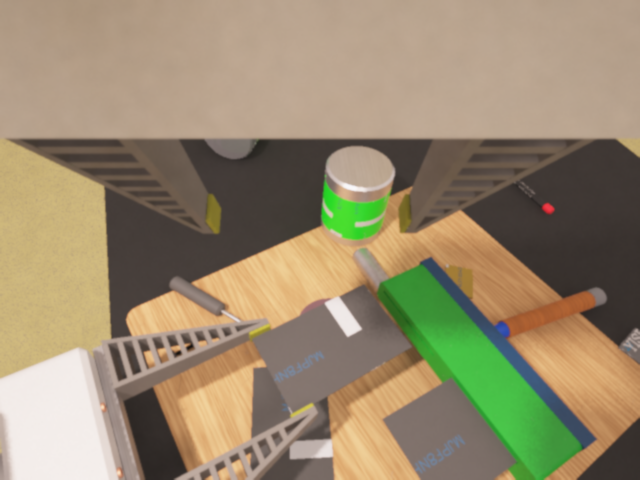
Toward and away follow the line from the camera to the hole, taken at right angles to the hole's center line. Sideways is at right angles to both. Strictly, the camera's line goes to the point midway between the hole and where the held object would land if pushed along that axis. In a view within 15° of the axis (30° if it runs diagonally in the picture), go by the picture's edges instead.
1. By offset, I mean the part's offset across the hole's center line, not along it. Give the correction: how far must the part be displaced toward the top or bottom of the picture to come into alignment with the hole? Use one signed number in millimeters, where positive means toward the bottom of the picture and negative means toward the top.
+11 mm
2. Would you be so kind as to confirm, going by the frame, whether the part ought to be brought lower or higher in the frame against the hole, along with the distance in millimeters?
Lower, 11 mm
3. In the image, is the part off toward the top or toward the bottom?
Top
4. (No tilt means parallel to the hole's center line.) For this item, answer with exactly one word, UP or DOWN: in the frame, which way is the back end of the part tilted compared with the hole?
DOWN
